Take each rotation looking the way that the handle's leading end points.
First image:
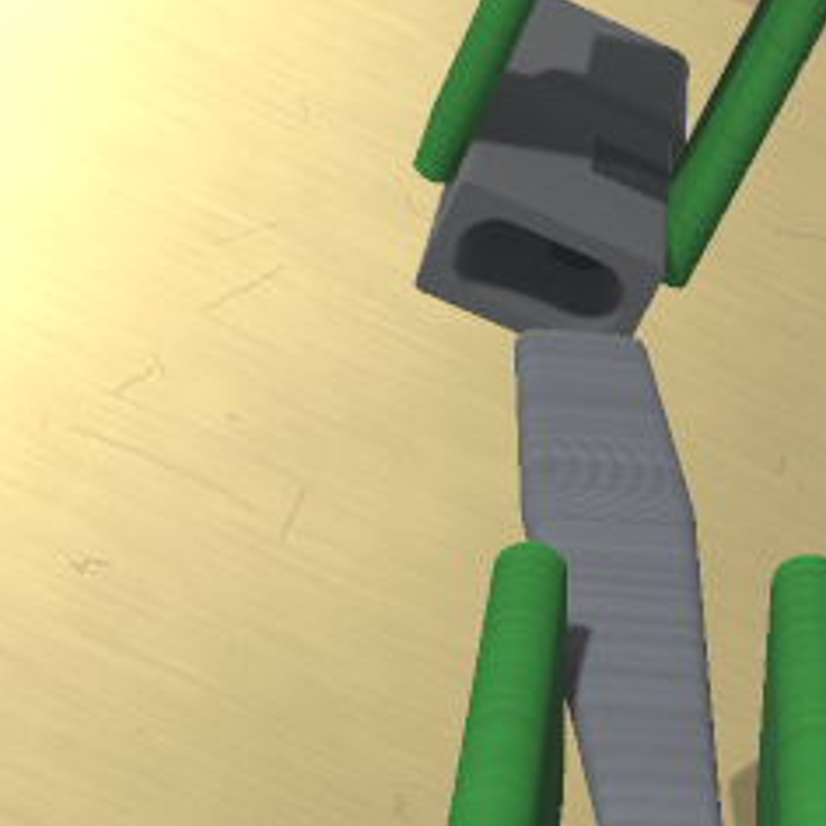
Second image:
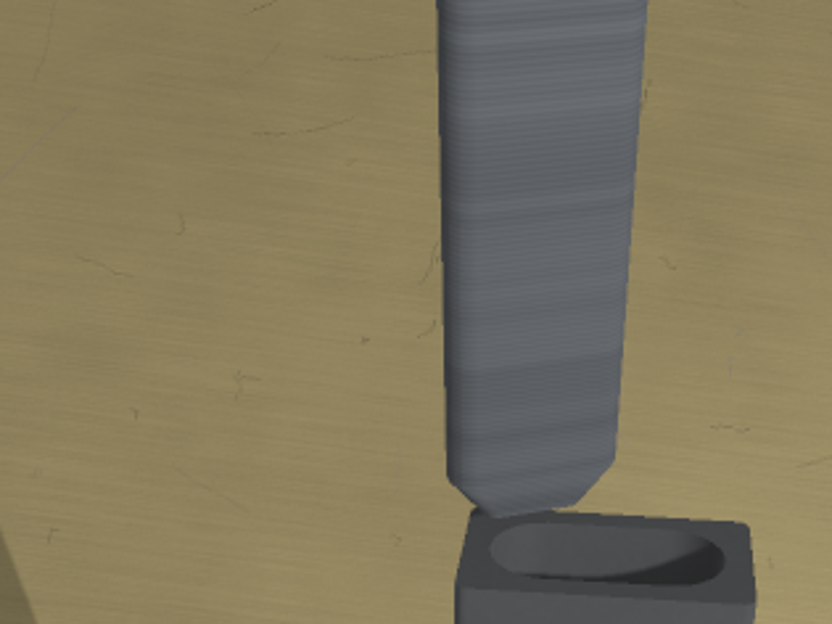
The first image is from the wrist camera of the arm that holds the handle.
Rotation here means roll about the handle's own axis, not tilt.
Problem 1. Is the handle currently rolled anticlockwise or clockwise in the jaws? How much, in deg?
4 deg clockwise
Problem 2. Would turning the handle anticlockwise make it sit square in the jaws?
yes
